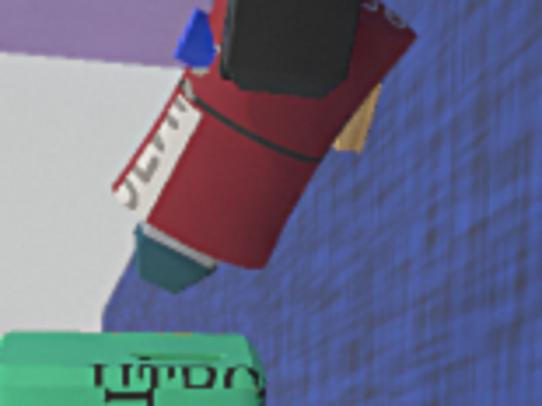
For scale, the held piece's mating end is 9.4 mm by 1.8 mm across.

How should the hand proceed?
Swing the held piece's back end 25 deg to the left and 20 deg further from the camera, pivoting on its tip. Turn it 4 deg anticlockwise, as seen from its back end. Move the held piece 2.4 mm to the right and 3.1 mm nearer to the camera. Then slide it straight in.
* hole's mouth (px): (177, 356)
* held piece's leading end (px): (157, 283)
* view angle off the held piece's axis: 58 deg
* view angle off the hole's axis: 71 deg
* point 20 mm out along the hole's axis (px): (185, 158)
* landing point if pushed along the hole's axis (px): (155, 346)
